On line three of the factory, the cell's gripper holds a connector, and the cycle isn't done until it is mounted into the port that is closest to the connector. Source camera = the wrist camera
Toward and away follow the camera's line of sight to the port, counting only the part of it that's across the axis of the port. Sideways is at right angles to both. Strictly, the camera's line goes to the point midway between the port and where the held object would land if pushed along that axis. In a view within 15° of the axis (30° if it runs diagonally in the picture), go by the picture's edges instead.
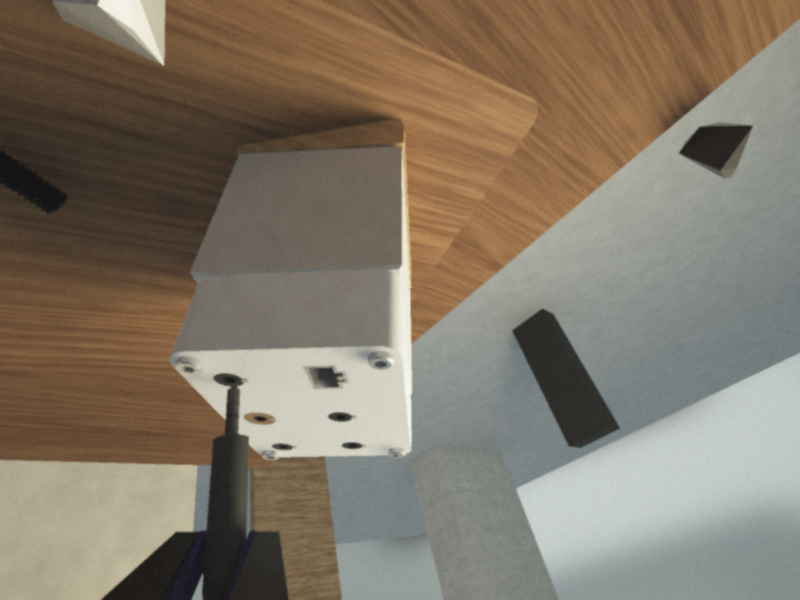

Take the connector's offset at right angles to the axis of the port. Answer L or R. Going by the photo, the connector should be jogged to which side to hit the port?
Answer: L
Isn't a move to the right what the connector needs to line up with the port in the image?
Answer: No
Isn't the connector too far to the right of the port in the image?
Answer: Yes
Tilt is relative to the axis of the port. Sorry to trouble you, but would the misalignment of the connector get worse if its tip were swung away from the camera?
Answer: No
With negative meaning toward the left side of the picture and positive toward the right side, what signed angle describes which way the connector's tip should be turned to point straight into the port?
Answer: +11°
